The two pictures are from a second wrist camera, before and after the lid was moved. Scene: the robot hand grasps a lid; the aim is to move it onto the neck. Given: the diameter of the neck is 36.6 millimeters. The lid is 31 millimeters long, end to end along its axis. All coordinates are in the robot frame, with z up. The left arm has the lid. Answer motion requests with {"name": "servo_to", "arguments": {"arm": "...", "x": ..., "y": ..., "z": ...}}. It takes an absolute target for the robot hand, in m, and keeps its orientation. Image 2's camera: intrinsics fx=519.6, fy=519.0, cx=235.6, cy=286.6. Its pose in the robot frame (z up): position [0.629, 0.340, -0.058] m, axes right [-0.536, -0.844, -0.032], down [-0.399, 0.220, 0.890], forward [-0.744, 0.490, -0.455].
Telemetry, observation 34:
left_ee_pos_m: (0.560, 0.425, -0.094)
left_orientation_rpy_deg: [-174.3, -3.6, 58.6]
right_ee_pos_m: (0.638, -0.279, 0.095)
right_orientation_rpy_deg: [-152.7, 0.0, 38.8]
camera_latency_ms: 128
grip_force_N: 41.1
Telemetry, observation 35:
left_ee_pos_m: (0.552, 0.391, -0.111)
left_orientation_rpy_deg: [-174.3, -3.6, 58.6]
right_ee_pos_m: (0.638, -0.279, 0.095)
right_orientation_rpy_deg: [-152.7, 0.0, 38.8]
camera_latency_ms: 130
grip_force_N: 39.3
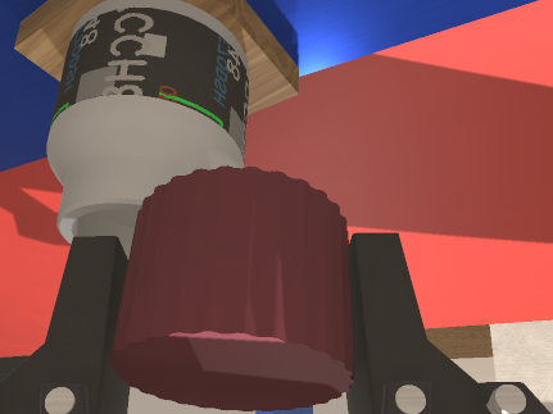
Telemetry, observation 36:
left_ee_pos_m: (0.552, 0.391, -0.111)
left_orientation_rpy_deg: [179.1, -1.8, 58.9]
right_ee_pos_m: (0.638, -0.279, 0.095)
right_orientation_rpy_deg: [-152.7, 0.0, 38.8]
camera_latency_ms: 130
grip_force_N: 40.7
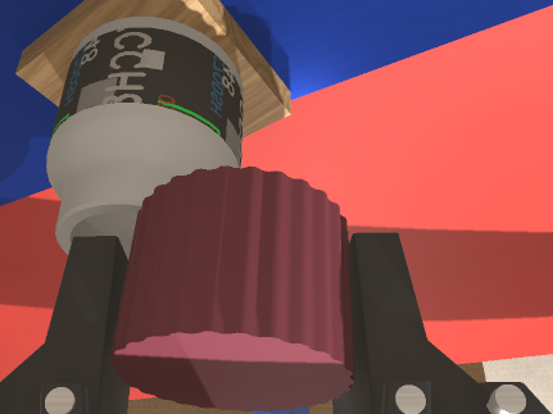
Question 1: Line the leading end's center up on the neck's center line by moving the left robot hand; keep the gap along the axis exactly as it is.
{"name": "servo_to", "arguments": {"arm": "left", "x": 0.555, "y": 0.418, "z": -0.111}}
